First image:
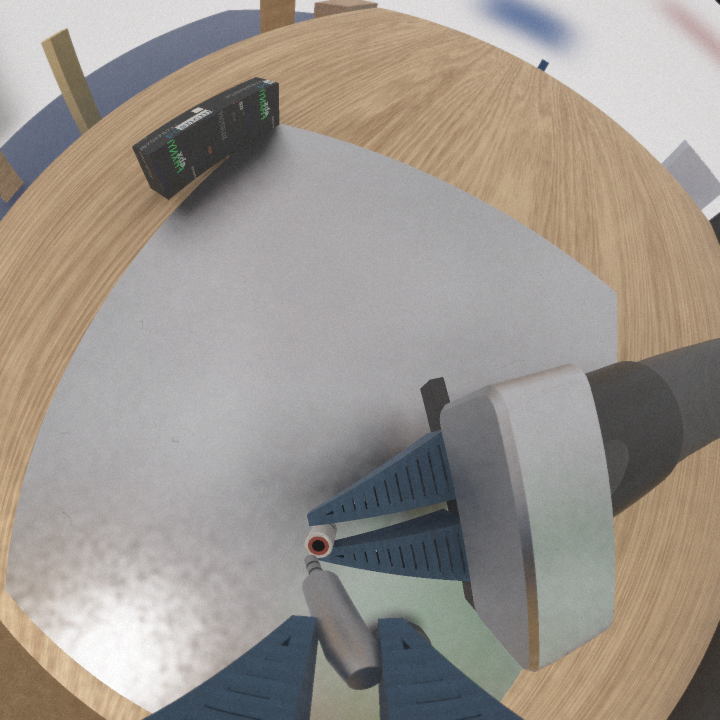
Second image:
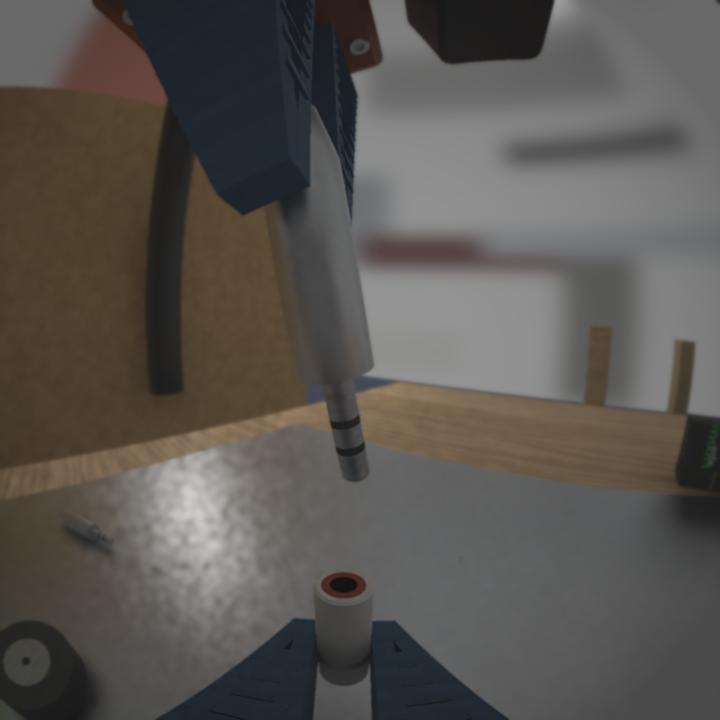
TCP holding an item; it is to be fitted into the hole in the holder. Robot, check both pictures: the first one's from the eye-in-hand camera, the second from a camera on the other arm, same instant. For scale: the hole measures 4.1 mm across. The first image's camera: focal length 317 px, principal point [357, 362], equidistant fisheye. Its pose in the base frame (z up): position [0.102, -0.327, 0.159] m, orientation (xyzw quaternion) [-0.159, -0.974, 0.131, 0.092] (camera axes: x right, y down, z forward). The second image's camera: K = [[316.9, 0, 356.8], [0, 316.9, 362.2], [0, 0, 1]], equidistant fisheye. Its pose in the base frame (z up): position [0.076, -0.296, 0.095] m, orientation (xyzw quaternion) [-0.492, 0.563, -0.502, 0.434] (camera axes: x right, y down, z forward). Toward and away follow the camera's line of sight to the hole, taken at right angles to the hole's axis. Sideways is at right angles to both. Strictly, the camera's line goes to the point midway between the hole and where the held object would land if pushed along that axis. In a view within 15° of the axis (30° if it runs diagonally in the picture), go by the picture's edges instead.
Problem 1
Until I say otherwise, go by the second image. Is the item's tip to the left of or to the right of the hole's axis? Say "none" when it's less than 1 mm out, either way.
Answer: right
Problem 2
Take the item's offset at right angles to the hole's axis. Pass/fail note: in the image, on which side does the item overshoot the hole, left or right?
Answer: Right
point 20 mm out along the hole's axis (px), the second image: [344, 459]
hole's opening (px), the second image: [343, 584]
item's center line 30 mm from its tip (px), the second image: [308, 223]
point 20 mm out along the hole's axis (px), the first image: [309, 567]
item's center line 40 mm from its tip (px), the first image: [358, 664]
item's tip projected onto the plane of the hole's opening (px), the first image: [318, 541]
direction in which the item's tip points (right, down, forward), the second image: [0.16, 0.95, 0.25]
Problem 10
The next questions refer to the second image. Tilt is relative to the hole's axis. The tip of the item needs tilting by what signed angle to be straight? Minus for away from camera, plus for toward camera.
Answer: +16°
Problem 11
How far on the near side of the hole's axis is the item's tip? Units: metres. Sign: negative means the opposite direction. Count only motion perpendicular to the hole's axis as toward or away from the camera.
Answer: 0.0004
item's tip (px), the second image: [356, 476]
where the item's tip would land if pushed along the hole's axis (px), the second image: [354, 586]
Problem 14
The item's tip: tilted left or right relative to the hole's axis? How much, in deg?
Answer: right, 11°
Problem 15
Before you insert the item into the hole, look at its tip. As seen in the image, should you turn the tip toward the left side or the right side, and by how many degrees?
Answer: The left side, 11 degrees
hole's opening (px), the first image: [318, 545]
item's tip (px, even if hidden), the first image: [310, 559]
